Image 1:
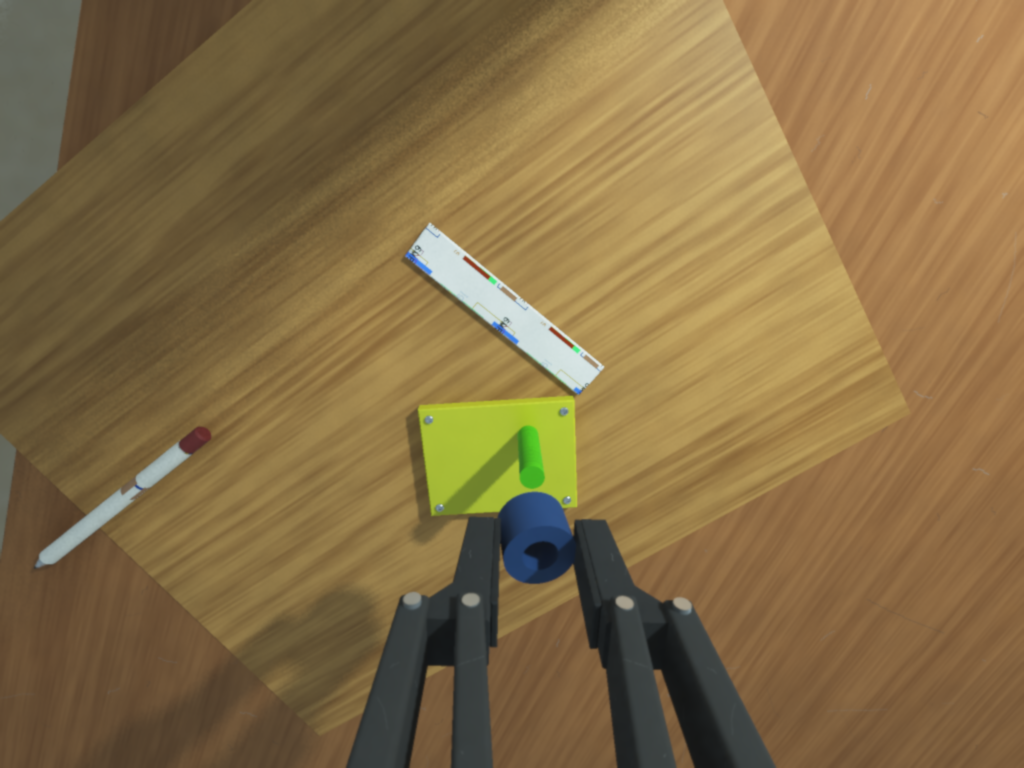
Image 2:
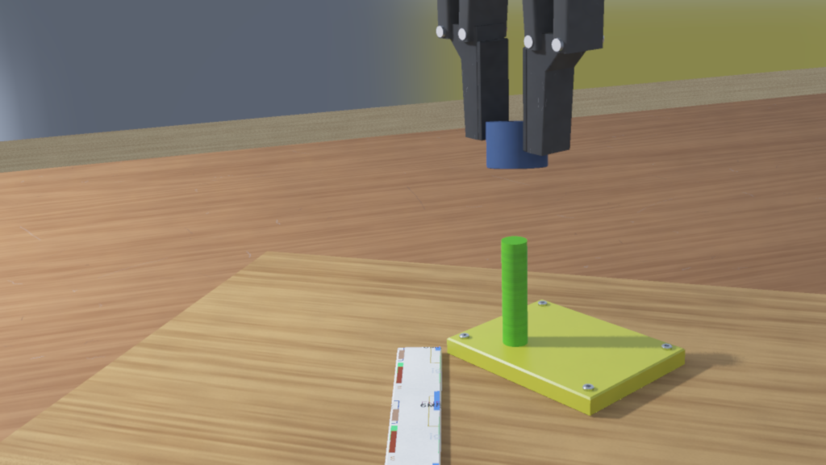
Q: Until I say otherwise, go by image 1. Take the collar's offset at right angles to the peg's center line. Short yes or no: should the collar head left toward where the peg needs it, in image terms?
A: No

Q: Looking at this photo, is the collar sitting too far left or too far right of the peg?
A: It's sitting too far left.

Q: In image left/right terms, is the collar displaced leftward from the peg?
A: Yes

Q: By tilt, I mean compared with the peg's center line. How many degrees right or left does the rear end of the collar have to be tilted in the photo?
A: 7° left.

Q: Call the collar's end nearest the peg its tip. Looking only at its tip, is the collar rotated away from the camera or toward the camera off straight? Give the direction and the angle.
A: Toward the camera, 8°

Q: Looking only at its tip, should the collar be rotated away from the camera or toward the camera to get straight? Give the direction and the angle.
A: Away from the camera, 8°

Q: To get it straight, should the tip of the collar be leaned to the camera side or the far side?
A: Lean it 8° to the far side.
